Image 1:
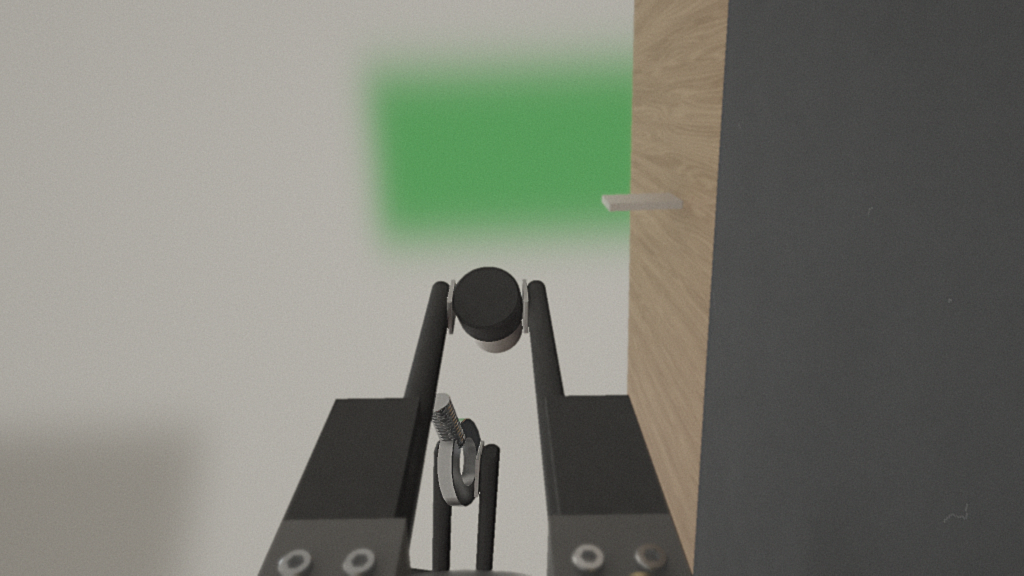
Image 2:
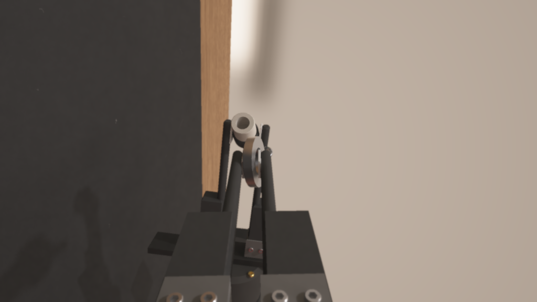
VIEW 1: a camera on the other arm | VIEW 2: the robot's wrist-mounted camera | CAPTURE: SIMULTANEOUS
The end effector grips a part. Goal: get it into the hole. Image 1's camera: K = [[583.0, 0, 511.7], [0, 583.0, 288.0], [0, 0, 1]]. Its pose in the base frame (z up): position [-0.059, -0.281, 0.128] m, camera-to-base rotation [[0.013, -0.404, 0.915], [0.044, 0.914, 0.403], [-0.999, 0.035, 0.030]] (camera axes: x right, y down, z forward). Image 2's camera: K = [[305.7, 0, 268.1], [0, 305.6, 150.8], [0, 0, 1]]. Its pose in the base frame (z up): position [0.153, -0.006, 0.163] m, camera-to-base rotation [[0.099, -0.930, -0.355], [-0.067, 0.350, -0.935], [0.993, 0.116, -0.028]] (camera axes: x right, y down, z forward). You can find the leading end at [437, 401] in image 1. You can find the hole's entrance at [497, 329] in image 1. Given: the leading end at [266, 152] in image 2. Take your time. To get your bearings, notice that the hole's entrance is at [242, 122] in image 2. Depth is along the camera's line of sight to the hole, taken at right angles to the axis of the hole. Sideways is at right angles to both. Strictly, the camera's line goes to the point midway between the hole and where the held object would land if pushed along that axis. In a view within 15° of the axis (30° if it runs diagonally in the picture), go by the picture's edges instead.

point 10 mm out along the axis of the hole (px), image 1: [501, 340]
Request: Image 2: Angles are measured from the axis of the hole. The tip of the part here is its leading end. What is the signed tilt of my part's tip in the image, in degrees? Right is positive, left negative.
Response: 17°
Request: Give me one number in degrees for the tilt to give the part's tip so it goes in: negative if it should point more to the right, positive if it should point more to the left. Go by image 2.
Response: +17°
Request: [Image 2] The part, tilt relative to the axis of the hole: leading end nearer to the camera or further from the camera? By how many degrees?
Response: 28° further
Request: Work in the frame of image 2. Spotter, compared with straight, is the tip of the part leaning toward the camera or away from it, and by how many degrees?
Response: Away from the camera, 28°
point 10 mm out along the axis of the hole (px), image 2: [240, 116]
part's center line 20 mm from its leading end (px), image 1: [456, 447]
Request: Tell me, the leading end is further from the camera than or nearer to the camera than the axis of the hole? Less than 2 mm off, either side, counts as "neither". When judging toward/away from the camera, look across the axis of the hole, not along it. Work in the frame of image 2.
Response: nearer
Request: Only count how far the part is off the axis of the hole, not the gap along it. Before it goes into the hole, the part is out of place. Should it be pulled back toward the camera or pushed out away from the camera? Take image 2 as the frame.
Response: Pushed out
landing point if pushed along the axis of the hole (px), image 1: [434, 397]
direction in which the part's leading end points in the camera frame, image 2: [0.23, -0.18, 0.96]
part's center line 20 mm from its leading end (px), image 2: [258, 159]
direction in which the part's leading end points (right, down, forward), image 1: [-0.22, -0.82, -0.52]
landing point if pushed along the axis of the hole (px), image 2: [266, 154]
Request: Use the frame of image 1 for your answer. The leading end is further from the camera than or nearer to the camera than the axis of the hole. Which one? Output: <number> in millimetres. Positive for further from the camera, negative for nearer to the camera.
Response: -9
